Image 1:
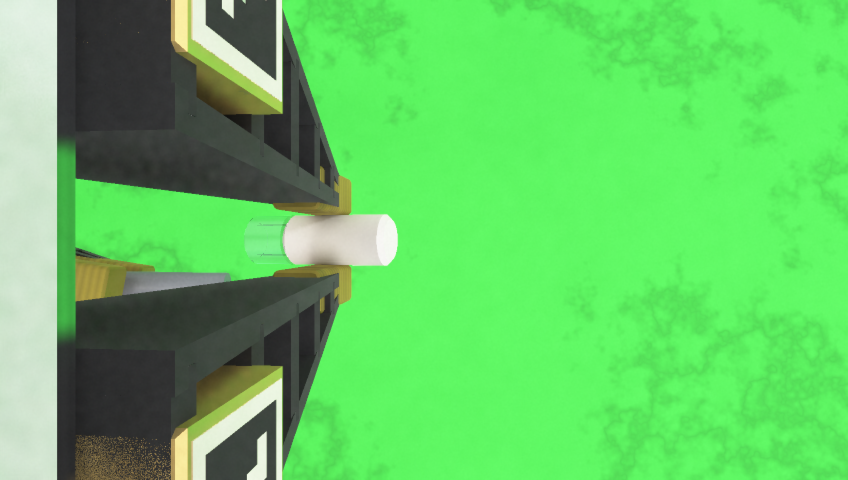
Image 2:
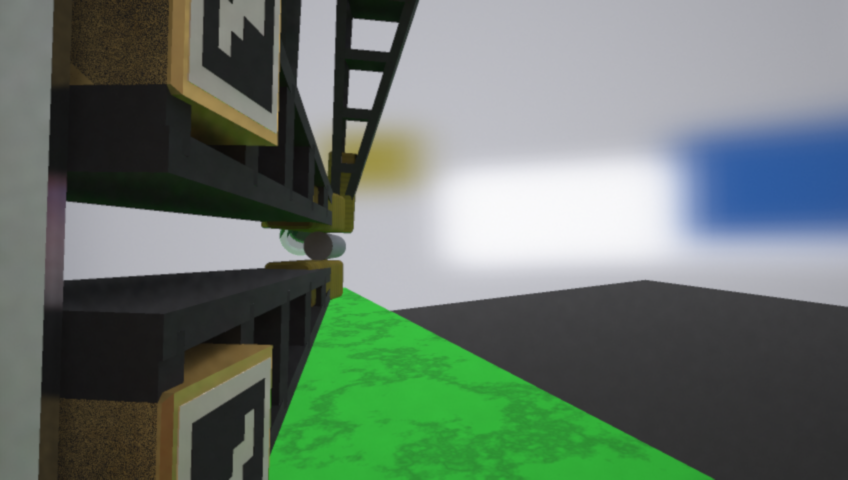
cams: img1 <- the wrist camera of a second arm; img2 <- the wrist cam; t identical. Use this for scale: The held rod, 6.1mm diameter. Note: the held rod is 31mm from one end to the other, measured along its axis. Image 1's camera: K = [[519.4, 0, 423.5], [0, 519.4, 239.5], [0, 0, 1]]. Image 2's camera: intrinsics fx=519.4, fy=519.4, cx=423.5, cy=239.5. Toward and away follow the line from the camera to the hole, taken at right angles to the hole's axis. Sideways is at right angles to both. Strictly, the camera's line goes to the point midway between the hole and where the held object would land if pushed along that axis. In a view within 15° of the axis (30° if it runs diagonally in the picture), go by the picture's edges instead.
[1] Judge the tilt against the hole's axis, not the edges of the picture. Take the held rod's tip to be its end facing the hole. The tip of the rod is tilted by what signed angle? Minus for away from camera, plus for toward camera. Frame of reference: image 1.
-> -20°
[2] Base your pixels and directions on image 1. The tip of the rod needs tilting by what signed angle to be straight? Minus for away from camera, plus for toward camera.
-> +20°
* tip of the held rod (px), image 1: (227, 285)
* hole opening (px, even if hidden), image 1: (257, 239)
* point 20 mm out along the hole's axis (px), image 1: (185, 239)
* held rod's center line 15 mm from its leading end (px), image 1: (161, 285)
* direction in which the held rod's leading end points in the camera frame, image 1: [1.00, 0.02, 0.08]
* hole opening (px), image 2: (299, 237)
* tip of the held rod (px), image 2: (334, 246)
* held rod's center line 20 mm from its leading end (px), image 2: (325, 246)
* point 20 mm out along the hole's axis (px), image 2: (285, 264)
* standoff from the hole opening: 8 mm
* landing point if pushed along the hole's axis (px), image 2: (337, 237)
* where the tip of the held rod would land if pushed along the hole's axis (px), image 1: (255, 286)
